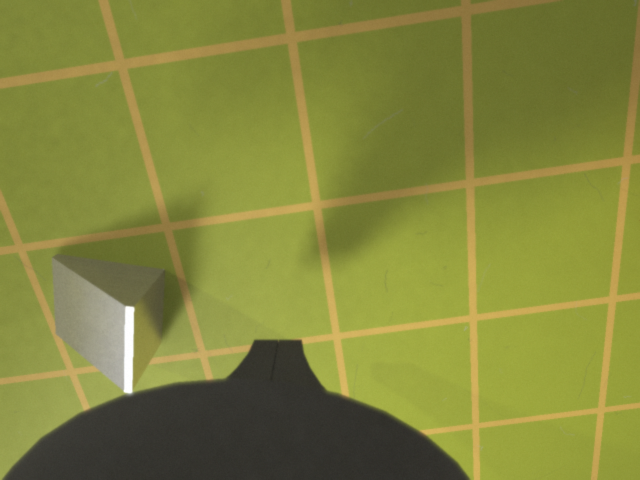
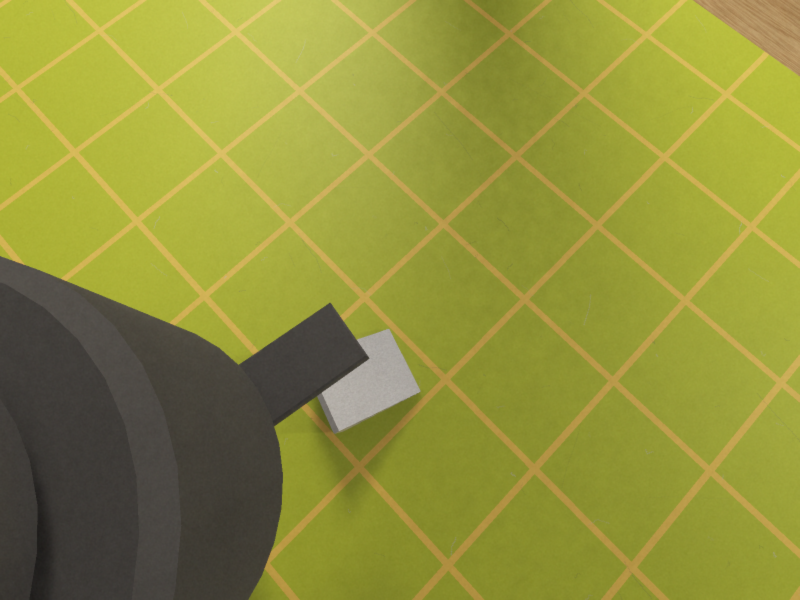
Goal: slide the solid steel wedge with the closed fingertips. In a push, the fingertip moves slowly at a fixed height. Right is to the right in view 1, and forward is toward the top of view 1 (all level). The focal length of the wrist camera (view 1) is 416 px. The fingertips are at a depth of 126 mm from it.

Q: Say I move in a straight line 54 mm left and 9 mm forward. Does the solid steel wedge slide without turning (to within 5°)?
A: No
